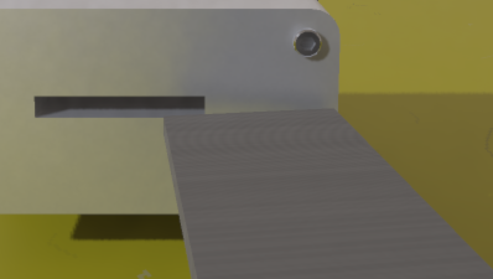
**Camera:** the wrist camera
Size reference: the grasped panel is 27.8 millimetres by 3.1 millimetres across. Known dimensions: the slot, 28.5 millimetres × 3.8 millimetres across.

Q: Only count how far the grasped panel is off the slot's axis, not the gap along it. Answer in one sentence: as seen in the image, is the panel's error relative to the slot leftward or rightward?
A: Its error is rightward.
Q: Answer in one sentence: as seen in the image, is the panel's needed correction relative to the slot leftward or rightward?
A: Its needed correction is leftward.
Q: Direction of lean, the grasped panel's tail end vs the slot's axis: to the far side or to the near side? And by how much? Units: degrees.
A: 1.4° to the near side
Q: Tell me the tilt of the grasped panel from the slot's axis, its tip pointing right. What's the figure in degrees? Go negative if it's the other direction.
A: -7.6
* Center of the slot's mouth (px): (119,106)
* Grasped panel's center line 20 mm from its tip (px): (279,172)
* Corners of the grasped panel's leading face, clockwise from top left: (163,115), (333,107), (333,125), (163,134)
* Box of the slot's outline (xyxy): [34, 95, 205, 117]
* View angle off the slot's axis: 20.3°
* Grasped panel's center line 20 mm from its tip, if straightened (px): (259,174)
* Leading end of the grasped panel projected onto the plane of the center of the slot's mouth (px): (248,111)
